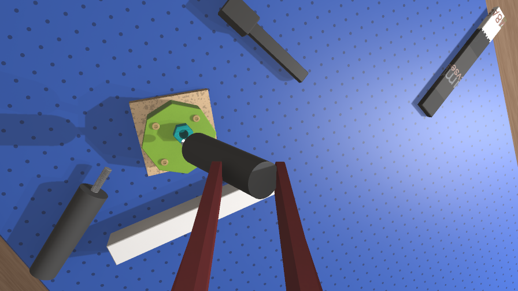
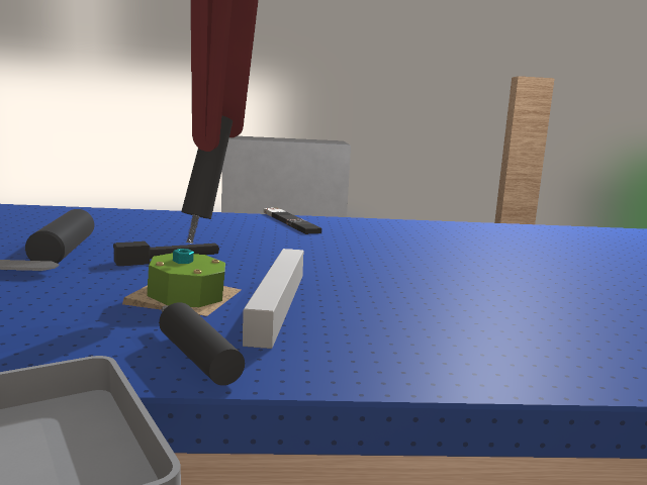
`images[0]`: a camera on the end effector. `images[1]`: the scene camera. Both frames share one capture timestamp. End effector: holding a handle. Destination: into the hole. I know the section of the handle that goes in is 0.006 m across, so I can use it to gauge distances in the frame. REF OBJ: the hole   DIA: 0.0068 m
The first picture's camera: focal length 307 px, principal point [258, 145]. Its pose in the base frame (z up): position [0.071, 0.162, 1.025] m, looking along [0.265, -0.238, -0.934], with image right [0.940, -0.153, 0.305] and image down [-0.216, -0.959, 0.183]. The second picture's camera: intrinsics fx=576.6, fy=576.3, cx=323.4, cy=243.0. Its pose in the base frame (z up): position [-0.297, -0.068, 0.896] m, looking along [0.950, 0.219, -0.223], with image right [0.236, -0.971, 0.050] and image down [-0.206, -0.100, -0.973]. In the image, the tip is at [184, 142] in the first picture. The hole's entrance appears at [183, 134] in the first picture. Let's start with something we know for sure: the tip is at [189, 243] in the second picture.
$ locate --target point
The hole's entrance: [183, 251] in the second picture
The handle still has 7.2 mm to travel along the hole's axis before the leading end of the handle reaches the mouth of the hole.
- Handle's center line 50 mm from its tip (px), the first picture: [218, 158]
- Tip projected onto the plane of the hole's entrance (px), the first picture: [183, 140]
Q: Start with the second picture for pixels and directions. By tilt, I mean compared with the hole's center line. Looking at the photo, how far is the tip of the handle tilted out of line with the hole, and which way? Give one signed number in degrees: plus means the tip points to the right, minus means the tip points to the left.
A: -9°
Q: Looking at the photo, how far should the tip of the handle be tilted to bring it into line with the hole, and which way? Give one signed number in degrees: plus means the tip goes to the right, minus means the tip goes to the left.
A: 9°
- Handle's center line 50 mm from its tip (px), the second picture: [205, 176]
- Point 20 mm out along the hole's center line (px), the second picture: [185, 224]
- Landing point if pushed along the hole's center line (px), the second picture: [188, 252]
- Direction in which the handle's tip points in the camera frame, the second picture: [-0.22, 0.97, -0.07]
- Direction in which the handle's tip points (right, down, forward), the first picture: [-0.60, -0.20, 0.77]
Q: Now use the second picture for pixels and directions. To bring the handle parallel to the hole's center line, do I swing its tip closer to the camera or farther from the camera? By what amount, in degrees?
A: Farther, 16°
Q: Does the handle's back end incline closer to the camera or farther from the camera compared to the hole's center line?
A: Farther
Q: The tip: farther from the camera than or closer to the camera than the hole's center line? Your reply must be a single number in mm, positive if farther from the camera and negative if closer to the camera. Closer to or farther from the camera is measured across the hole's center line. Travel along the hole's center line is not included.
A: -2.7
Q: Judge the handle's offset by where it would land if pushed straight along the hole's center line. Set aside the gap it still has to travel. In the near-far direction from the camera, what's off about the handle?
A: It's too near the camera.
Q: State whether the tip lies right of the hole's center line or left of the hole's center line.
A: Right
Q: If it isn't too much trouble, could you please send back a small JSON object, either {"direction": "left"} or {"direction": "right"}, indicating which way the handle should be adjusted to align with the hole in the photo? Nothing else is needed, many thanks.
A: {"direction": "left"}
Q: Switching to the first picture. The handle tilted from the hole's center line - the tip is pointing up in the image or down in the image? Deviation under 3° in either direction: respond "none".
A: none
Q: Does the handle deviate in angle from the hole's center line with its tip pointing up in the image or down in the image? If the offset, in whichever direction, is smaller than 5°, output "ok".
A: ok
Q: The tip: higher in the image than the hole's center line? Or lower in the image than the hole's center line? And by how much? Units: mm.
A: Lower, 4.6 mm
